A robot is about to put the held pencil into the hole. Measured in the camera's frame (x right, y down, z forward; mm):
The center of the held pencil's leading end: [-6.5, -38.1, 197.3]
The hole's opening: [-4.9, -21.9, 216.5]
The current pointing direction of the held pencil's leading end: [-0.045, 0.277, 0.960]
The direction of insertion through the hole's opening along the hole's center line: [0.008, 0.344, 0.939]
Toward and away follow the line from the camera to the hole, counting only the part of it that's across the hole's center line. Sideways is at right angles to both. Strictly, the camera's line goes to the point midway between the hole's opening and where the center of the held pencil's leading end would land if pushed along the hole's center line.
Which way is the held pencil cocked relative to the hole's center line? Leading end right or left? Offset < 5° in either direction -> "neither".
neither
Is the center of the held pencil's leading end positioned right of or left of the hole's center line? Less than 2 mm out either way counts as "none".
none
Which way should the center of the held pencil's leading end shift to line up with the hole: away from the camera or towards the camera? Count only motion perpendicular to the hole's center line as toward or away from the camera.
Towards
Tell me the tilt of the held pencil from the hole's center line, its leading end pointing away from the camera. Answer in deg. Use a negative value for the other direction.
4
